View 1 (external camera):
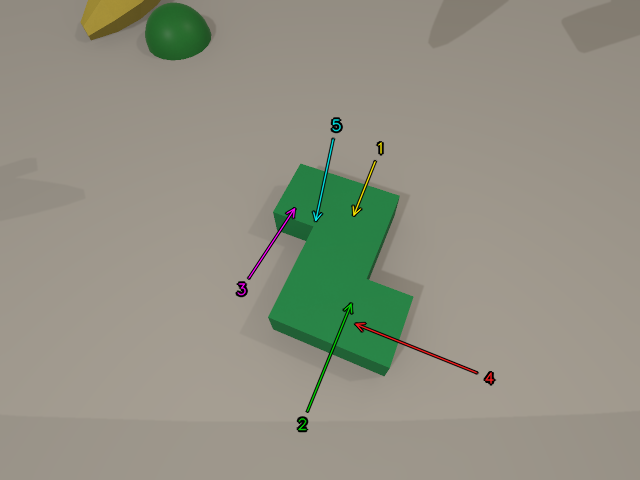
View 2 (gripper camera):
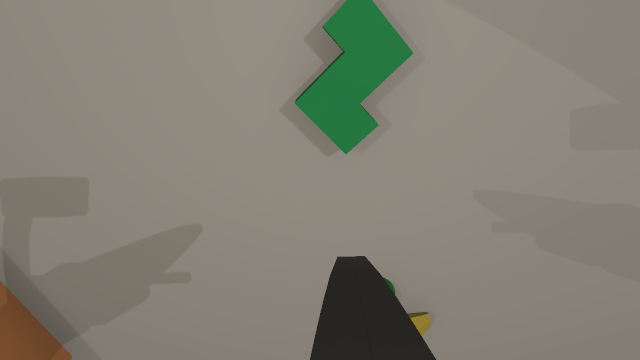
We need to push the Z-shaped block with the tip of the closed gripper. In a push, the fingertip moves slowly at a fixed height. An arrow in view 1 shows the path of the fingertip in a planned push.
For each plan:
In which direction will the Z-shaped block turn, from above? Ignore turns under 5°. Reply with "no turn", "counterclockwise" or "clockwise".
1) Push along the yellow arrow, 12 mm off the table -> no turn
